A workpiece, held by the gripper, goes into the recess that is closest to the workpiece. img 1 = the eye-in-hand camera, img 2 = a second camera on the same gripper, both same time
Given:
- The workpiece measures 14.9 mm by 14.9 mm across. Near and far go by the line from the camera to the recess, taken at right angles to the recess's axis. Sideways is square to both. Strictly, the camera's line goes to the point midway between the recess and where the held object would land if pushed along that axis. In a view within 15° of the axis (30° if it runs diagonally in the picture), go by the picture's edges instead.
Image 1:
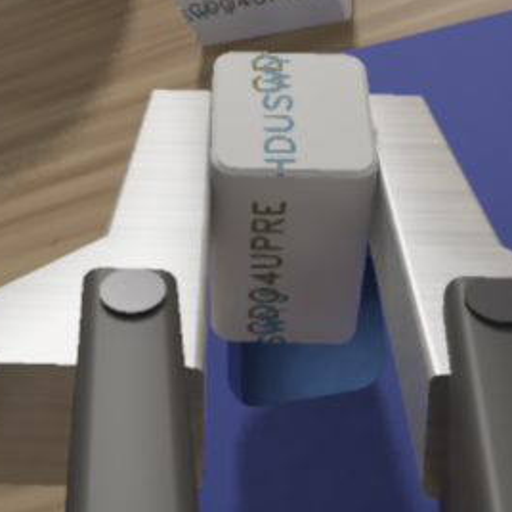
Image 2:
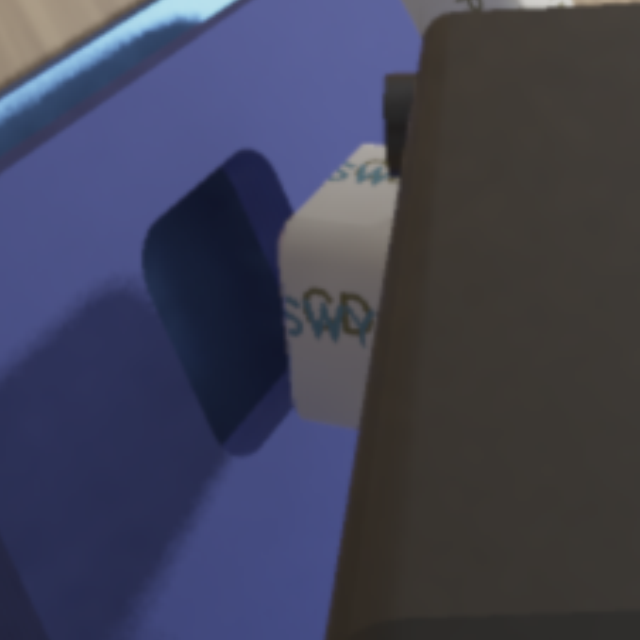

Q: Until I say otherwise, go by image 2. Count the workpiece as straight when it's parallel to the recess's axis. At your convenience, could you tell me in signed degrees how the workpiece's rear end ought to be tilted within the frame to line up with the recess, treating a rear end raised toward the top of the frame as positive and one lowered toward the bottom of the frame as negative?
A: +19.1°

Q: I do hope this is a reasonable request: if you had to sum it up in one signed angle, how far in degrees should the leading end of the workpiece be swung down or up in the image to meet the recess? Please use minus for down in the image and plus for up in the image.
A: -19.1°

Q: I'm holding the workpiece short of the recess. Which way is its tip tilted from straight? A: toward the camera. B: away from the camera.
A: A

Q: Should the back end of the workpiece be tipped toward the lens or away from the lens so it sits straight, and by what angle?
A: Toward the lens, 9.5°

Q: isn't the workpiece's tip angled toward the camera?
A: yes
